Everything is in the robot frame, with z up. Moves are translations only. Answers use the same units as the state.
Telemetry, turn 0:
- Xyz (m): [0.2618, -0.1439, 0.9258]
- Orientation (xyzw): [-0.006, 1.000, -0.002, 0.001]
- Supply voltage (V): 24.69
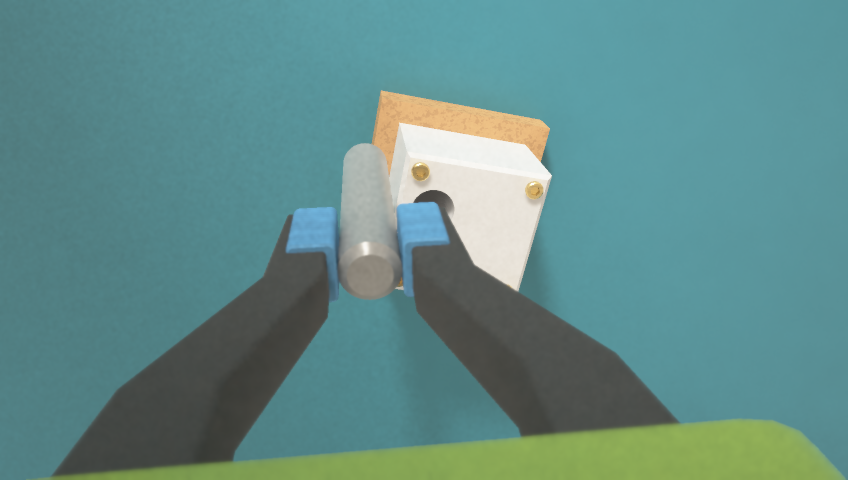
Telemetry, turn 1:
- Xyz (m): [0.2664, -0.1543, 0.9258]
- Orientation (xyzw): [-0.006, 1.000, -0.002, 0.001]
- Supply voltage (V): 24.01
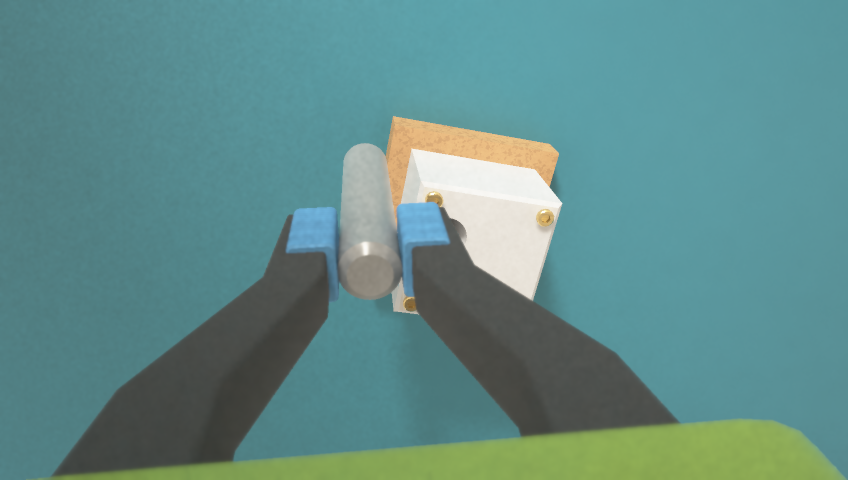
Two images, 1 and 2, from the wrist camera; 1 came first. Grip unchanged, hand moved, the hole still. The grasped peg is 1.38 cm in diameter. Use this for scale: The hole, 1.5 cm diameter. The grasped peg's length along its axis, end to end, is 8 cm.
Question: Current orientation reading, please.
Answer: [-0.006, 1.000, -0.002, 0.001]

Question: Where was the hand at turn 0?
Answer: [0.2618, -0.1439, 0.9258]
